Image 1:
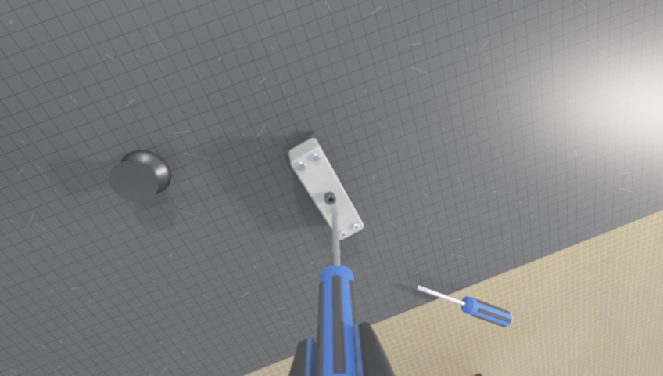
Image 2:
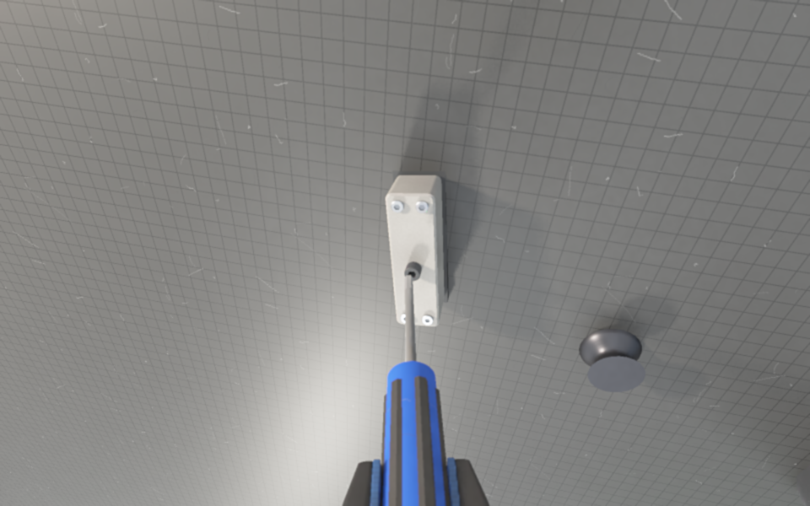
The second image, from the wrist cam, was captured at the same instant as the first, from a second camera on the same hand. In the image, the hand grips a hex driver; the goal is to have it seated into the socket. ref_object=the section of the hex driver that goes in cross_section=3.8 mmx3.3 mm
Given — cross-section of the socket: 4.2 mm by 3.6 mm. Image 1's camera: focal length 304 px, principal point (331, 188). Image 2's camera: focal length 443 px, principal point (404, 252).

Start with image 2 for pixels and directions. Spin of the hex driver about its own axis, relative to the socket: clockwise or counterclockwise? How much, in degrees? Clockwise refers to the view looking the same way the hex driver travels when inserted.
Unclear from this view: somewhere between 15° clockwise and 20° counterclockwise. I'd look again from closer, or from another side.

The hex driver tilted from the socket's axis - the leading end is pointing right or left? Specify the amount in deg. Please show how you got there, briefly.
Leading end at (408, 278)
50 mm back along its center line: (410, 356)
If it were straight, that would be at (382, 355)
The difference has a component of 27.3 px right
At about 2.83 px/mm, that's 27.3 / 2.83 = 9.6 mm
Its back end leans asin(9.6 / 50) = 11° that way, so its leading end points left
=> left, 11°

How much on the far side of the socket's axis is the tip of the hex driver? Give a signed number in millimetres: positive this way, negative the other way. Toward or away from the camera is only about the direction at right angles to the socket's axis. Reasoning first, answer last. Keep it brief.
Image 2: leading end at (408, 278), socket at (411, 274)
Image 1: leading end at (334, 207), socket at (330, 200)
Let g be the gap along the axis, d the offset away from image 2's camera, and s the offset to the right in image 2
s ≈ -0.9 mm
In image 2 it looks 1.9 mm out along the axis: 0.57 g + 0.82 d = 1.9
In image 1 it looks 5.3 mm out along the axis: 0.49 g - 0.85 d - 0.17 s = 5.3
Solving: g = 6.6 mm, d = -2.3 mm
=> -2.3

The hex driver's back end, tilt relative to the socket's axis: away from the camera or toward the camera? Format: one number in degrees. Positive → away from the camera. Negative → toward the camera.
-4
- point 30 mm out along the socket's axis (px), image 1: (340, 223)
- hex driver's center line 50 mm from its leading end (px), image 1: (336, 261)
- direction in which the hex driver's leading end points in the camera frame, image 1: [-0.01, -0.50, 0.86]
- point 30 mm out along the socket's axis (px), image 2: (398, 314)
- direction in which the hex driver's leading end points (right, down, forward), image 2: [-0.01, -0.50, 0.86]
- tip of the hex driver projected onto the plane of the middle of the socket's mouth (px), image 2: (411, 270)
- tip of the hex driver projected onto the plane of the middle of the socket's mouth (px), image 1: (332, 202)
